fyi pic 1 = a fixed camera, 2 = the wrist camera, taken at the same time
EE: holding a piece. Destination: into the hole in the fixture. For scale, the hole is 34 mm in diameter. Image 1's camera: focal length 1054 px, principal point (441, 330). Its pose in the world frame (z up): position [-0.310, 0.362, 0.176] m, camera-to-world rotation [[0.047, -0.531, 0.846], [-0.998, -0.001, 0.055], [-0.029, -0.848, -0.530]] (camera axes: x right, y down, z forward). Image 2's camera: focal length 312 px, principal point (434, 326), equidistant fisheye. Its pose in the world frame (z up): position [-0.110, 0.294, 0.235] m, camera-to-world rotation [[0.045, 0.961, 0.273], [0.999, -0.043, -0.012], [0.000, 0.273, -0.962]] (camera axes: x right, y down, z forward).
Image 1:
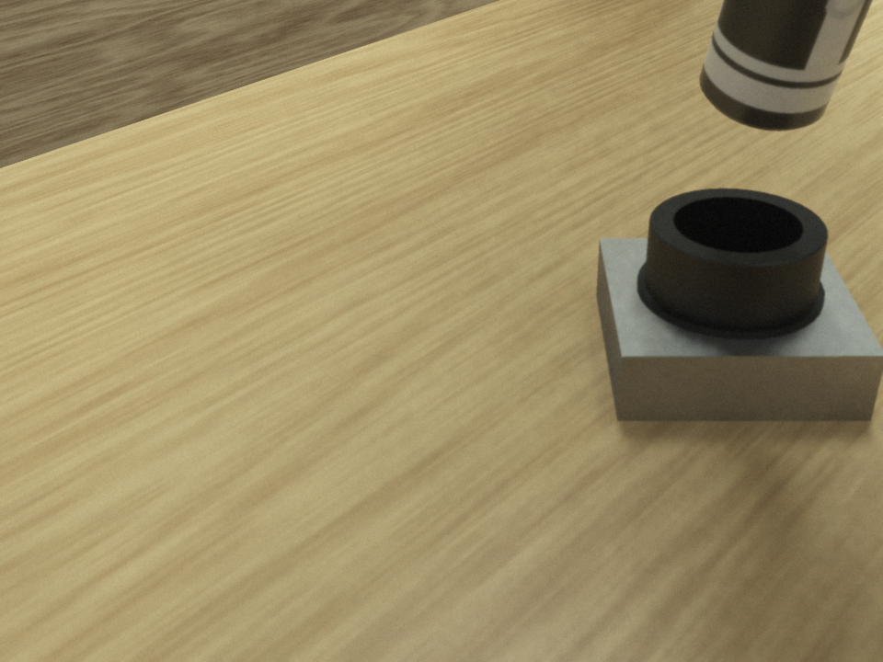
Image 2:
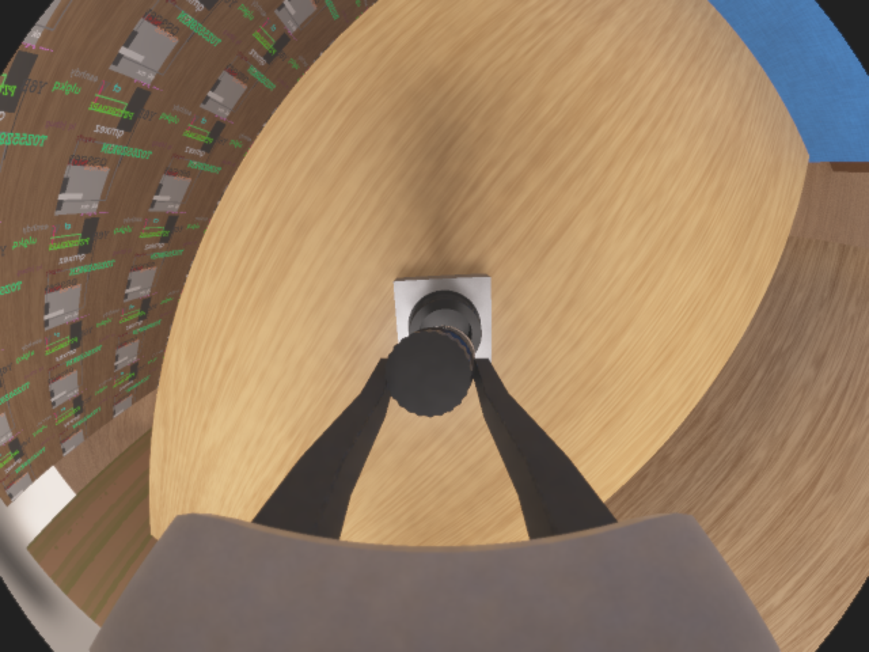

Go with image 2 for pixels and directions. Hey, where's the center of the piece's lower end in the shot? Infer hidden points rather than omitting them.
(444, 356)
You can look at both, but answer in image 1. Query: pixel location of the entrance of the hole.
(737, 223)
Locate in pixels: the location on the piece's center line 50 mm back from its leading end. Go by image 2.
(430, 371)
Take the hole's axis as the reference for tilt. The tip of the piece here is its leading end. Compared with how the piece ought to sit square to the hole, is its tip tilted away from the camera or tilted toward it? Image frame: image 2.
Away from the camera
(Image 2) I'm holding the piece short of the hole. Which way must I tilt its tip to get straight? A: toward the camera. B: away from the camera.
A
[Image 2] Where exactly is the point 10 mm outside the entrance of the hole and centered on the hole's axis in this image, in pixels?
(445, 340)
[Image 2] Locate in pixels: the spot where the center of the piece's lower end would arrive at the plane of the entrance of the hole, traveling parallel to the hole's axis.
(443, 335)
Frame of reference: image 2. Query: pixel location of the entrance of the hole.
(445, 335)
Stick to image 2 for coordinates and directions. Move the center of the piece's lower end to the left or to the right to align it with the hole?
right
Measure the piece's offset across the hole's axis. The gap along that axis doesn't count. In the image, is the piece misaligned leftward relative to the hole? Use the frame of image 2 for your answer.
Yes
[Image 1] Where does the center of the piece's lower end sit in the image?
(760, 97)
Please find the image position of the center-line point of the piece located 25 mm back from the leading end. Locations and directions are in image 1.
(792, 8)
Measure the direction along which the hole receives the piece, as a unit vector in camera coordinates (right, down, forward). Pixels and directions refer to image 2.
[0.00, -0.27, 0.96]
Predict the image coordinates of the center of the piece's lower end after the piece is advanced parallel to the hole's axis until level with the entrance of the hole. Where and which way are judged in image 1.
(743, 223)
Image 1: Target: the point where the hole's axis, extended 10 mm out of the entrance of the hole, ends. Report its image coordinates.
(742, 189)
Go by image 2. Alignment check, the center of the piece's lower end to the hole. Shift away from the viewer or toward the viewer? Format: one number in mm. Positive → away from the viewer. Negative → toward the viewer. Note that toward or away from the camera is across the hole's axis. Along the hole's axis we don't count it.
0
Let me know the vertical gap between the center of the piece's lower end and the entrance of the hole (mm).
35 mm
